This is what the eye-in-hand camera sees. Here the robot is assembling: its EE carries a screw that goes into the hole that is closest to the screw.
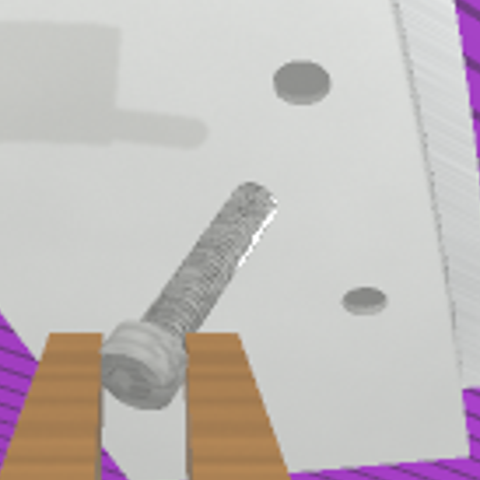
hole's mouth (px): (301, 83)
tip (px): (255, 200)
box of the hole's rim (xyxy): [272, 60, 330, 105]
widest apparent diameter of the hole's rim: 58 px
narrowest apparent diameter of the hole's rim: 45 px
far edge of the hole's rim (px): (301, 105)
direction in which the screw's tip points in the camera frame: [0.43, -0.71, 0.55]
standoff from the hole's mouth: 13 mm
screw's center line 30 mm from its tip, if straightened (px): (246, 399)
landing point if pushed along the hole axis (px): (258, 135)
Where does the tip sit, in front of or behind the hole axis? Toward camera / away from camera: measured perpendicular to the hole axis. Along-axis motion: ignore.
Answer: behind
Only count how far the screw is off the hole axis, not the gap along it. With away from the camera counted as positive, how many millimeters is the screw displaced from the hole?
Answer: 9 mm
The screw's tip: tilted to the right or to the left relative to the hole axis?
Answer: right
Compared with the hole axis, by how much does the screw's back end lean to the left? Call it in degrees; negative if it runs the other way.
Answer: 20.4
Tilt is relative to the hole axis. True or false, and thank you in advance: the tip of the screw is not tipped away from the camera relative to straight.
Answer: False
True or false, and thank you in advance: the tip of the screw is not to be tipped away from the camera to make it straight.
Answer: True
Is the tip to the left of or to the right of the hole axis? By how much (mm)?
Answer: left, 6 mm
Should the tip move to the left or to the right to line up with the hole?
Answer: right
